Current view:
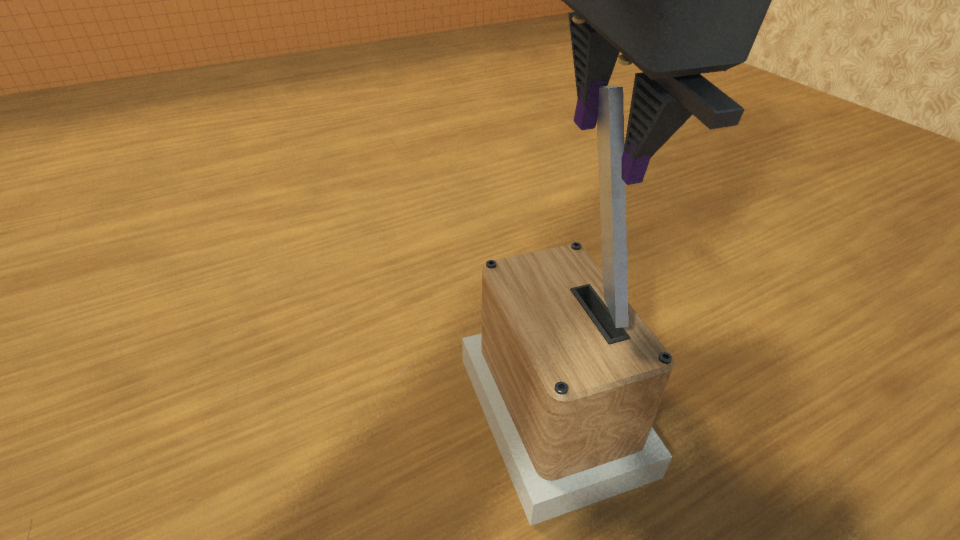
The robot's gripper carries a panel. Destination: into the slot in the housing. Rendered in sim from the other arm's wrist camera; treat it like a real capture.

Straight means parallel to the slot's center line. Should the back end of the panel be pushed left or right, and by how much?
Right, 13°
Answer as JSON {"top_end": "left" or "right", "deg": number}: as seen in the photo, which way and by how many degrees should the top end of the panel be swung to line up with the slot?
{"top_end": "right", "deg": 13}
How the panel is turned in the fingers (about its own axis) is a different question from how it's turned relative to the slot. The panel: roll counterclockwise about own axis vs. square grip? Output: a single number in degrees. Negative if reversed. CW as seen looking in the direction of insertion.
-21
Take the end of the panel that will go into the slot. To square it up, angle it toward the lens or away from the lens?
Away from the lens
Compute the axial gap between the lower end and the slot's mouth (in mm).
6.0
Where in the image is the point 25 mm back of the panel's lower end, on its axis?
(613,260)
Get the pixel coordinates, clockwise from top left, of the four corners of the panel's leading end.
(603,297), (614,296), (628,327), (615,328)
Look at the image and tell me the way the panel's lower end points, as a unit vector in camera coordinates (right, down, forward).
[0.11, 0.93, 0.34]
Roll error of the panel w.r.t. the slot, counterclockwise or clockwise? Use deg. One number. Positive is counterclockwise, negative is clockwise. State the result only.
-21
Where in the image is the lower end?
(615,311)
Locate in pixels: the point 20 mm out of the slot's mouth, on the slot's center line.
(605,279)
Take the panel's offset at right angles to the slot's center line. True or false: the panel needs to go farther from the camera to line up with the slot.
True
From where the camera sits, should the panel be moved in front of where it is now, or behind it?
behind
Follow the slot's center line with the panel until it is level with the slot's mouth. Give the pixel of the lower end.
(613,320)
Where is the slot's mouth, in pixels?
(598,310)
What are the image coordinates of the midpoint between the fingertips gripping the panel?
(605,149)
